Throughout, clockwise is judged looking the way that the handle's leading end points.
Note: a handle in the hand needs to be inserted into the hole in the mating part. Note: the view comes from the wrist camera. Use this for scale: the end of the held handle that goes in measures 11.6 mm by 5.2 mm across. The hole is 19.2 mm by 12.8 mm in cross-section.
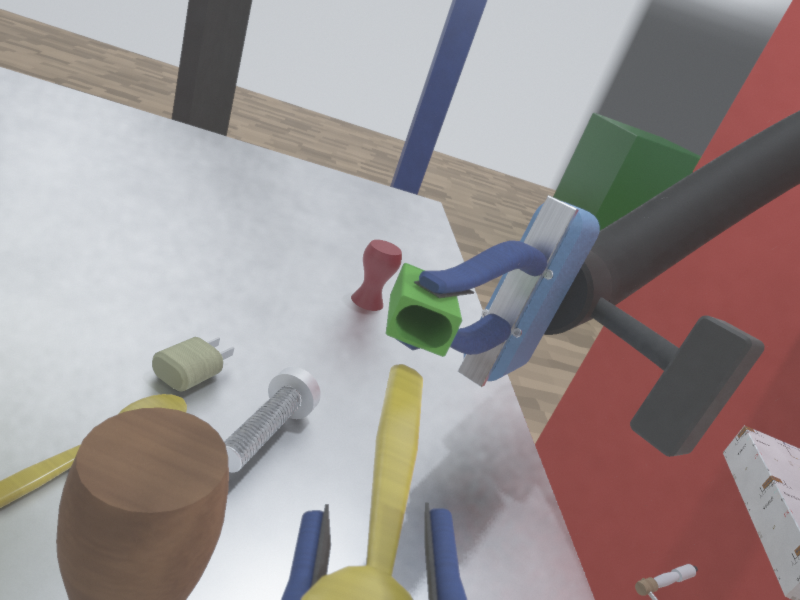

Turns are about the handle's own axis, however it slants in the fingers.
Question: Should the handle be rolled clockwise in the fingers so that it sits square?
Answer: No
